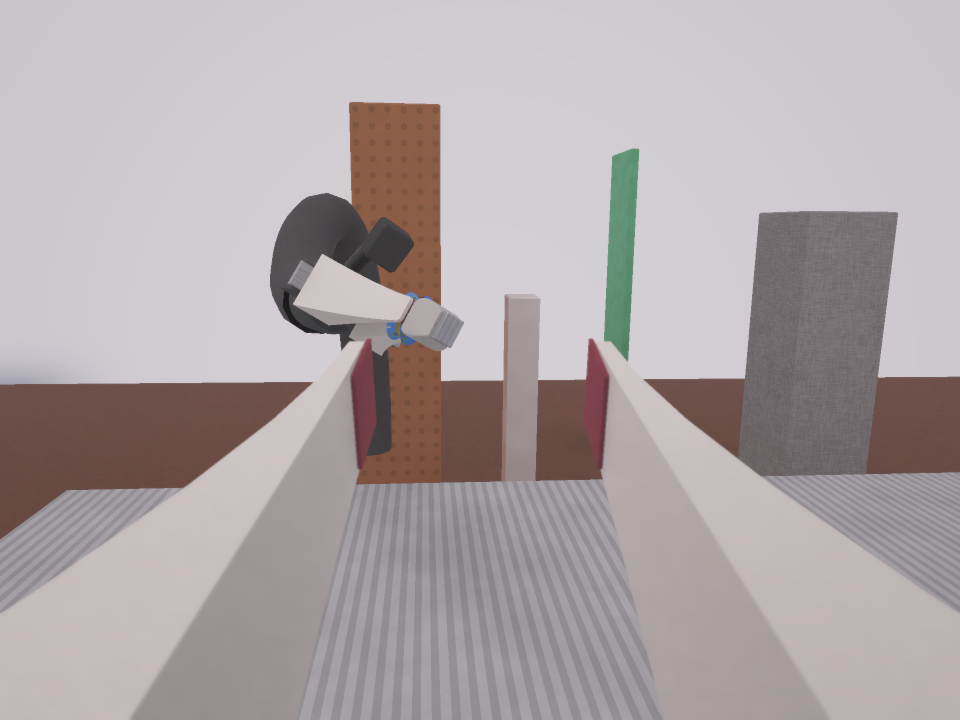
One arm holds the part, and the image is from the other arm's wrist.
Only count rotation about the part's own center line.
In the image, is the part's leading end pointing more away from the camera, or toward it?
Toward

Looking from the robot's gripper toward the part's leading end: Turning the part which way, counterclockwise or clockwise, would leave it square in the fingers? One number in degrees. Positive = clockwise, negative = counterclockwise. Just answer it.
-2

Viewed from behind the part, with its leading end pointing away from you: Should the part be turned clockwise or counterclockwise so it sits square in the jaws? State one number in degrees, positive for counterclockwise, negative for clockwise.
2
